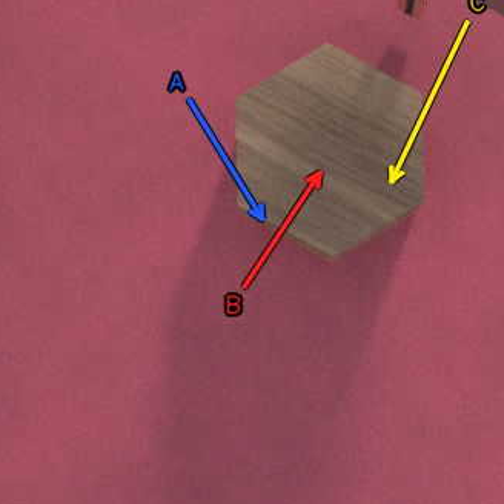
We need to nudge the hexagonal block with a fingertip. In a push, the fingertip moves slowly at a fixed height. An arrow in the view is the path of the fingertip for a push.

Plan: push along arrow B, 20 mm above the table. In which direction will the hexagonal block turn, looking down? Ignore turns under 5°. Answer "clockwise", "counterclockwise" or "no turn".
no turn
